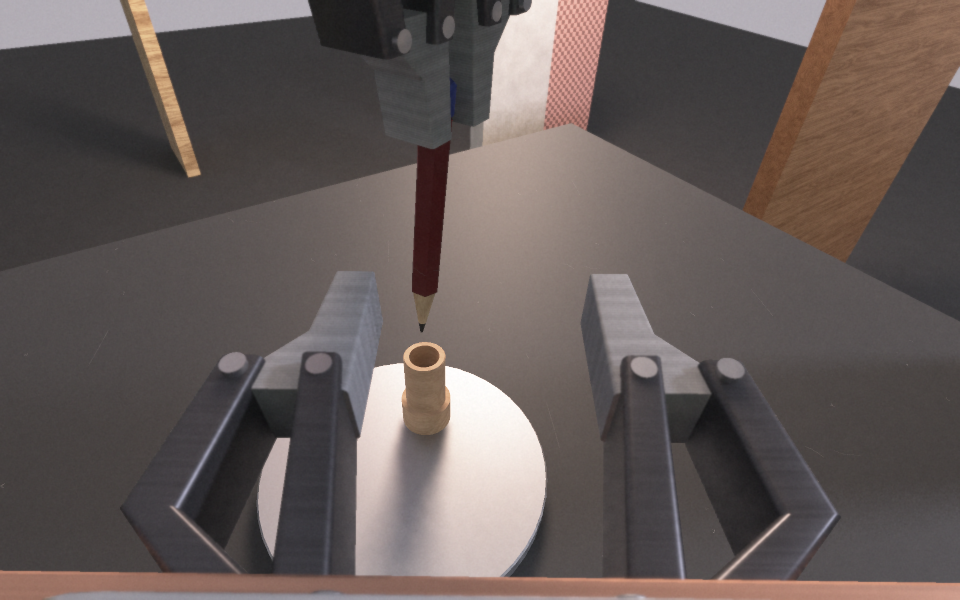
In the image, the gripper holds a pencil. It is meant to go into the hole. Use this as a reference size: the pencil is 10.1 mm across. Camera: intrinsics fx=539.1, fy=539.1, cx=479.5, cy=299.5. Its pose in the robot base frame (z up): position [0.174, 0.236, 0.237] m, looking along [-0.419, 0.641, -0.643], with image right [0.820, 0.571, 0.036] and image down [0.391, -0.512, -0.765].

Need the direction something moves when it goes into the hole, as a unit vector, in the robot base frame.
[0.00, 0.00, -1.00]
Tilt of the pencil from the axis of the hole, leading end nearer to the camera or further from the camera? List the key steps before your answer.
If it were straight, the pencil would be seen about 47° from end-on
It's seen about 44° from end-on
Its rear end leans 47 - 44 = 3° nearer to the camera, so its leading end points further from the camera
Final answer: Further
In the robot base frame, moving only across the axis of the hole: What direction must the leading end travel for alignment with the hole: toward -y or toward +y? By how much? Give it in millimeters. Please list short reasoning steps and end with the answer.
Move to the right ≈ 0.6 mm, along [0.75, 0.66, 0.00]
Move further from the camera ≈ -0.4 mm, along [-0.66, 0.75, 0.00]
y: 0.6 × 0.66 + -0.4 × 0.75 = 0.1 mm
Final answer: 0.1 mm +y
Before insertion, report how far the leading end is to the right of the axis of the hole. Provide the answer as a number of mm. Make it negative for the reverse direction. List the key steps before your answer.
Leading end at (421, 331), hole at (424, 356)
Gap along the axis ≈ 13.0 mm
Pushed straight in, it lands at (422, 355)
Its miss has a component of 1.5 px to the left
Scale that way ≈ 2.55 px/mm
Offset = 1.5 / 2.55 = 0.6 mm
Final answer: -0.6
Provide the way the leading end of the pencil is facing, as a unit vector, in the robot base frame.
[-0.09, -0.01, -1.00]
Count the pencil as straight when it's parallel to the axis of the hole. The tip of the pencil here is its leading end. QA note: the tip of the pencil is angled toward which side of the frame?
Left
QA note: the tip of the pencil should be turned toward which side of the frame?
Right
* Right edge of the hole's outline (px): (439, 355)
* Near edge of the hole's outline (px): (424, 367)
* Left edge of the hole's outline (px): (409, 357)
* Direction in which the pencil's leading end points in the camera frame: [-0.12, 0.73, 0.67]
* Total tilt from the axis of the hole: 5 deg
